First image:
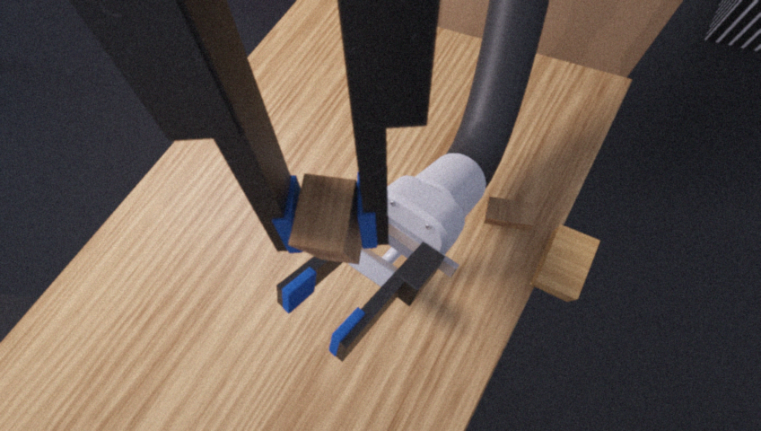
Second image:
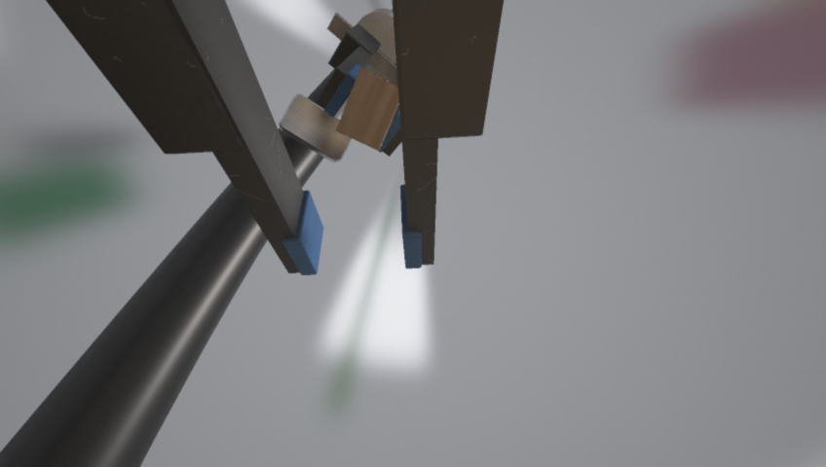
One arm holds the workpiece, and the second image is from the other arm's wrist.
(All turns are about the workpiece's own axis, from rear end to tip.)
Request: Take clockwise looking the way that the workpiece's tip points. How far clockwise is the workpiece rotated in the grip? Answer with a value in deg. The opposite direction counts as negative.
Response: 12

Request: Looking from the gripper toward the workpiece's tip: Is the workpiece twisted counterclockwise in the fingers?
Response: no

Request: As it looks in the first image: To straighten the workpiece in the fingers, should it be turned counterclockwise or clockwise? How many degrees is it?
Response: counterclockwise, 12 deg

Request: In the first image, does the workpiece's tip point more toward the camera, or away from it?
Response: away

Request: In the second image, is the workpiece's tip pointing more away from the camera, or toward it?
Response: toward
